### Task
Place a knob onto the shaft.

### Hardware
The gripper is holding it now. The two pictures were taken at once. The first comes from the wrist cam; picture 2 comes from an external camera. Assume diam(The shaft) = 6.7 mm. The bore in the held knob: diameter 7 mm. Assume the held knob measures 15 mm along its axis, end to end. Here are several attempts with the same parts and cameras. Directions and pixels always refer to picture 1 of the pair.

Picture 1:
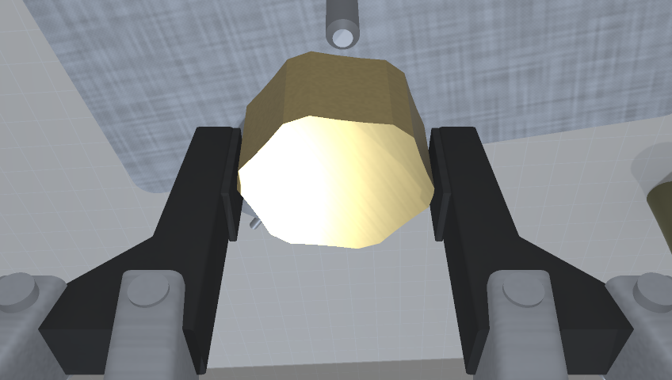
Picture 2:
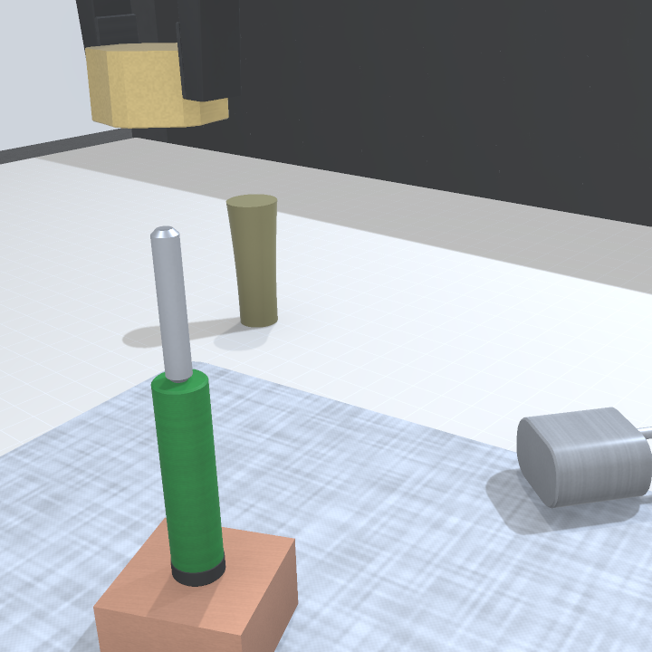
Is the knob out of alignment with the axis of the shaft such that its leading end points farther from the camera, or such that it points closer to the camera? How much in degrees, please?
closer, 2 degrees
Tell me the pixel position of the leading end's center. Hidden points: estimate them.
(335, 123)
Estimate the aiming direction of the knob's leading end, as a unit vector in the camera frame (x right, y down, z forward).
[-0.01, -0.73, 0.68]

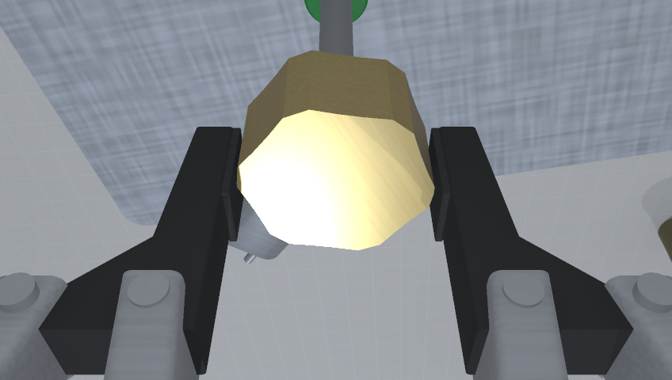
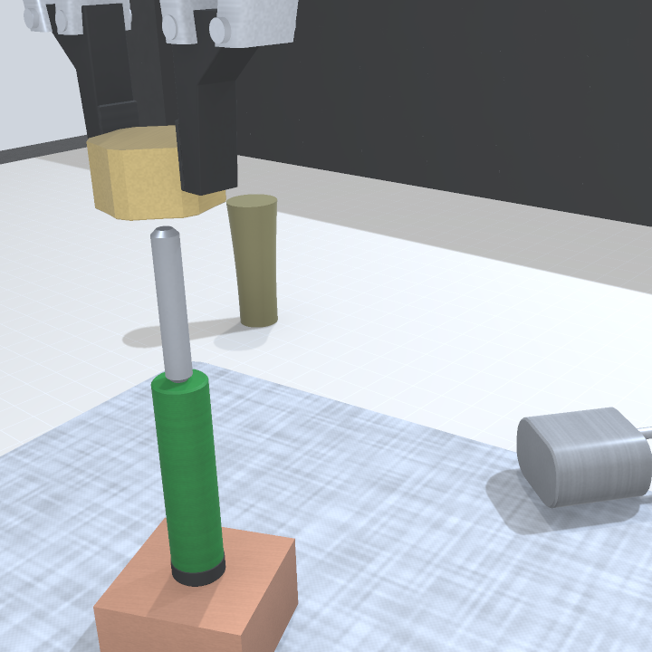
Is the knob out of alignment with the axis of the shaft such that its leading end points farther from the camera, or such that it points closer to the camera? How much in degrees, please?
0 degrees
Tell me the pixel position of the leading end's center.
(336, 124)
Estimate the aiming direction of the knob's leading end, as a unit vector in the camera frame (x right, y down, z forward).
[0.00, -0.70, 0.72]

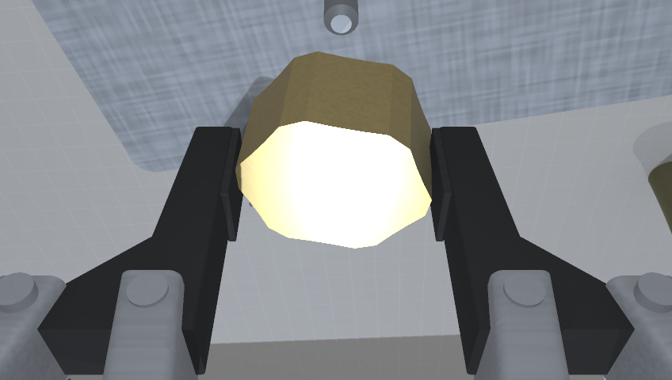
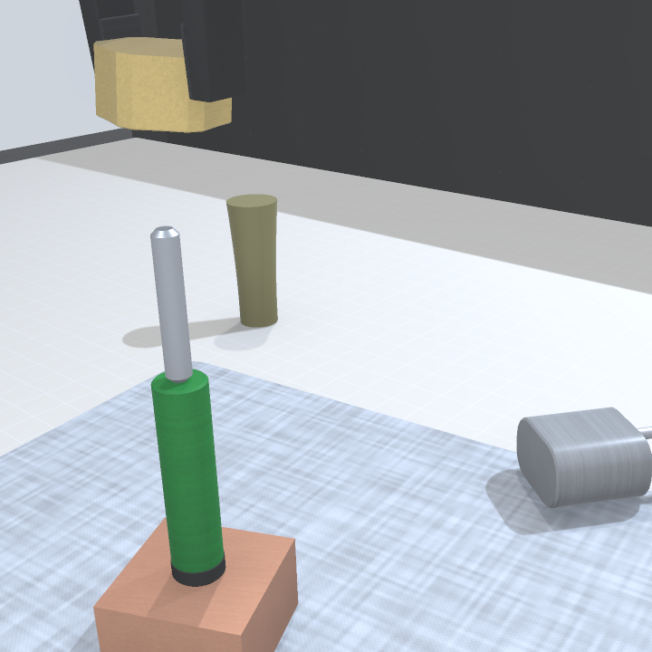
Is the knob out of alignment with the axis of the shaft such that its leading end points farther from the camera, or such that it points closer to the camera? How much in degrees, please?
closer, 3 degrees
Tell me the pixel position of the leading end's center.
(341, 122)
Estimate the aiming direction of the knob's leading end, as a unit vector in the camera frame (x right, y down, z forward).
[0.09, -0.76, 0.64]

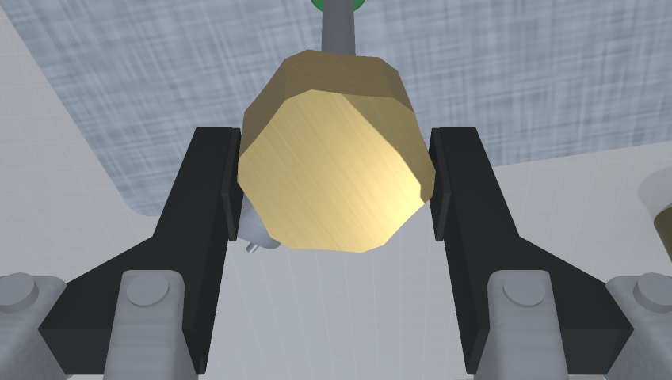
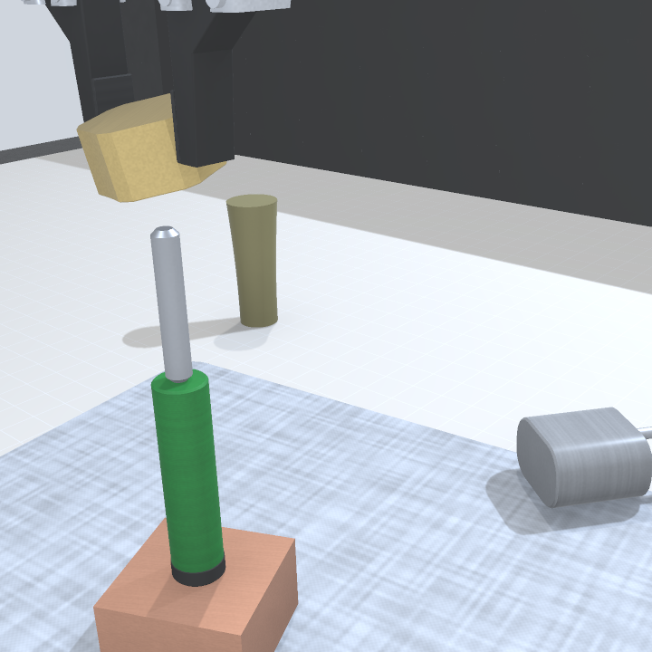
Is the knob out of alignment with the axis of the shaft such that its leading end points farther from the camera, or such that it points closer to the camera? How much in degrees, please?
farther, 11 degrees
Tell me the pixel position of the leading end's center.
(331, 130)
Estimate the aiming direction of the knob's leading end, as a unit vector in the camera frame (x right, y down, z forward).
[-0.07, -0.55, 0.83]
